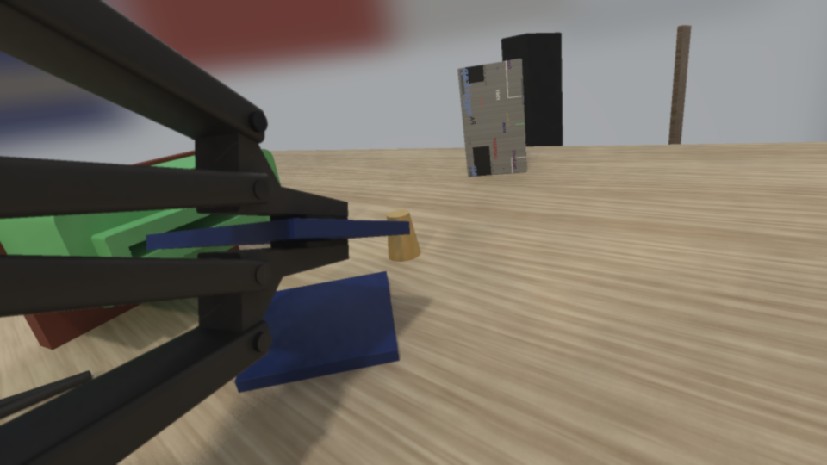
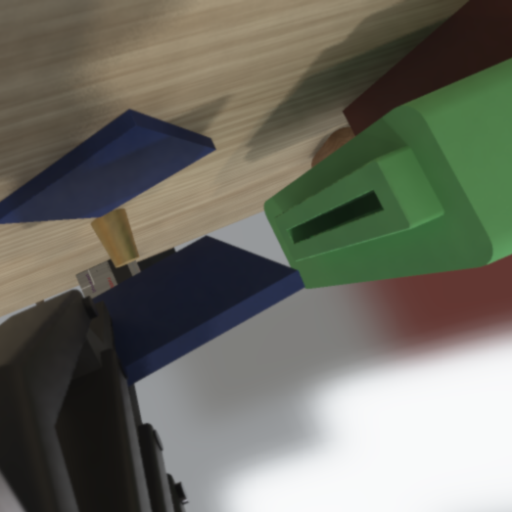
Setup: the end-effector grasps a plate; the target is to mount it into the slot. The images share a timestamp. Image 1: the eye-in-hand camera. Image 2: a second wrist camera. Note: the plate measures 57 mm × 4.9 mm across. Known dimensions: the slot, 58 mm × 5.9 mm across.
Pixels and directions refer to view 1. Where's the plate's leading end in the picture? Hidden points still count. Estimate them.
(224, 239)
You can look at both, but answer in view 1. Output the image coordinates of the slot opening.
(197, 227)
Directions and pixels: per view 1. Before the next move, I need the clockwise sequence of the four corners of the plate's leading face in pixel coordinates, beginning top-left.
(145, 234), (281, 232), (281, 243), (146, 249)
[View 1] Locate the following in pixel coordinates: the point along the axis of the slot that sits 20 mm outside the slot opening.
(227, 228)
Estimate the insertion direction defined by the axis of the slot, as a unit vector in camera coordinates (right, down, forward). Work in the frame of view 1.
[-0.89, -0.03, 0.45]
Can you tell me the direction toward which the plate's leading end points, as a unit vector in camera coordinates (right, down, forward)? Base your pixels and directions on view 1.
[-0.87, 0.06, 0.49]
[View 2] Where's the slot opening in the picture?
(325, 222)
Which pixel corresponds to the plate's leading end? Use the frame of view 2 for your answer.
(246, 255)
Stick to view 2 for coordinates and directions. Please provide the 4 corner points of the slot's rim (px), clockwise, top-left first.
(287, 230), (372, 189), (383, 209), (293, 244)
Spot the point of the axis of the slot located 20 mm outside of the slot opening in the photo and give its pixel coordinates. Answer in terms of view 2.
(269, 246)
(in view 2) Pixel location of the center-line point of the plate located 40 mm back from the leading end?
(130, 320)
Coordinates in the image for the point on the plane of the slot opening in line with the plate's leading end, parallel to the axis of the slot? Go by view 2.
(343, 214)
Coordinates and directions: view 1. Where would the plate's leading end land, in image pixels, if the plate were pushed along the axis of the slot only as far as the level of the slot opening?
(173, 236)
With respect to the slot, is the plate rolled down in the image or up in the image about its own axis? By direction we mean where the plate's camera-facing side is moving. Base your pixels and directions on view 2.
Down
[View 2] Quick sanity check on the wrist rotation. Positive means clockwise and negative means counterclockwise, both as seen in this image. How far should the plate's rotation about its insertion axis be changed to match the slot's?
-21.1°
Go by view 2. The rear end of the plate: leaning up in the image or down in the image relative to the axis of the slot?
Down
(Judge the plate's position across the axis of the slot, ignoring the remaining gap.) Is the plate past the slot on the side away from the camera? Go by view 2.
No
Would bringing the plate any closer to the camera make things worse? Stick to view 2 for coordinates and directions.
Yes
